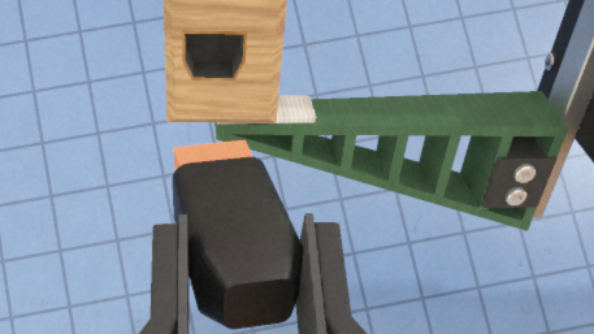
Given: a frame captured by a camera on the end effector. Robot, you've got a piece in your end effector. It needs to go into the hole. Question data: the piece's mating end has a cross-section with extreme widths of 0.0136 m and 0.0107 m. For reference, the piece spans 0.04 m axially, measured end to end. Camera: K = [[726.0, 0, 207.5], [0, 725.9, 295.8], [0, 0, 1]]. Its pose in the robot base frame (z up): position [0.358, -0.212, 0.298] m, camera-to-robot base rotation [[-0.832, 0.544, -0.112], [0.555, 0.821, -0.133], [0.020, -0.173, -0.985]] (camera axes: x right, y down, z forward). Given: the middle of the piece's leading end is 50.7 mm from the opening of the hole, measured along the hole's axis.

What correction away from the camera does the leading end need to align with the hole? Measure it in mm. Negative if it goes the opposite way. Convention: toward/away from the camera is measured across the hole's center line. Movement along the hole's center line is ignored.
+1.6
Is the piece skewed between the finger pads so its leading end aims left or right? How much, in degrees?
10 degrees left
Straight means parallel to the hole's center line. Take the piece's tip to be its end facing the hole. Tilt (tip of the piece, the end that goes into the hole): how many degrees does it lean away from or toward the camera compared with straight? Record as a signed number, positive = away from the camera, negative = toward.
2°
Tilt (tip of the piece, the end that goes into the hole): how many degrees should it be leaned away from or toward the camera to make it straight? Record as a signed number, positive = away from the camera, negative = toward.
-2°
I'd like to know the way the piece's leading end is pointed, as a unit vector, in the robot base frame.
[-0.28, -0.74, -0.61]
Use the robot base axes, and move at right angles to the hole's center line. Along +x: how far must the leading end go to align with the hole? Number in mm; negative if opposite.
-1.1
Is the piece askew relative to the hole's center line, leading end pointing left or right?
Left
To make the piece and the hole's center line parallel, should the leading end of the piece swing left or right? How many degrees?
10 degrees right
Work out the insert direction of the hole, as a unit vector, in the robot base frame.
[-0.44, -0.67, -0.59]
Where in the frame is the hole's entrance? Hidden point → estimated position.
[213, 56]
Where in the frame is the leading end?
[209, 167]
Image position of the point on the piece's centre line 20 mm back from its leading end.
[231, 228]
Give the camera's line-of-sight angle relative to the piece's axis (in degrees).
33
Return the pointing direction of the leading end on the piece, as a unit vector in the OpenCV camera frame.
[-0.19, -0.65, 0.73]
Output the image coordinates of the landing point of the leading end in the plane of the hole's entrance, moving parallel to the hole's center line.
[205, 50]
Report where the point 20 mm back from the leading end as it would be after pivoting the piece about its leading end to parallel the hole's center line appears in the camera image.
[211, 232]
